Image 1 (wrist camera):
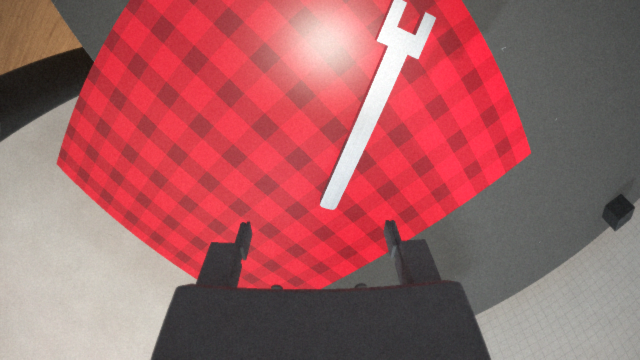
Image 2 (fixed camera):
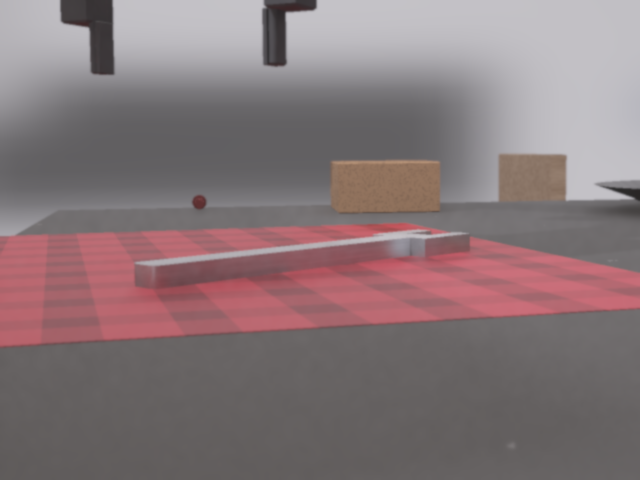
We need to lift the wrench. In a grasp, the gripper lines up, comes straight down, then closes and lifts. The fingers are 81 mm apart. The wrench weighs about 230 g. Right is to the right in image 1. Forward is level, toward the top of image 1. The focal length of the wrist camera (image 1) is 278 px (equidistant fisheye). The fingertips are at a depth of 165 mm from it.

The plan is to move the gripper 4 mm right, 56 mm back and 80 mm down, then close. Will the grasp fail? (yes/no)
yes

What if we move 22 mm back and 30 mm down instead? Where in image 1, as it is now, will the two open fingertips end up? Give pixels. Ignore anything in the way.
[263, 223] and [372, 221]

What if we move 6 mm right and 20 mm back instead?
[264, 250] and [388, 248]

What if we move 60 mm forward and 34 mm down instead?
[250, 114] and [383, 112]
